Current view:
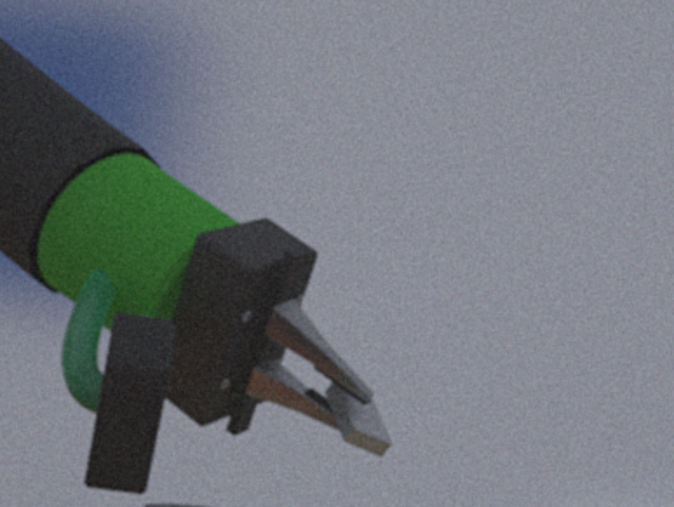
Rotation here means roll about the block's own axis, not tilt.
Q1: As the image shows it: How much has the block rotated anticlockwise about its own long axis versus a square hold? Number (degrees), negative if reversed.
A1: -18.0
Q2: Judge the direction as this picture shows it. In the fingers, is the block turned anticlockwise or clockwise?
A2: Clockwise
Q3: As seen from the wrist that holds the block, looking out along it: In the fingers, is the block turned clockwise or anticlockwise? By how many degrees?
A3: 18.0 deg anticlockwise
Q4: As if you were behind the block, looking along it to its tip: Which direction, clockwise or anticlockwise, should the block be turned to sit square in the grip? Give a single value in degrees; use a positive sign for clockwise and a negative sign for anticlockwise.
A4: 18.0
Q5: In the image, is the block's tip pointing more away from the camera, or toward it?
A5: Toward
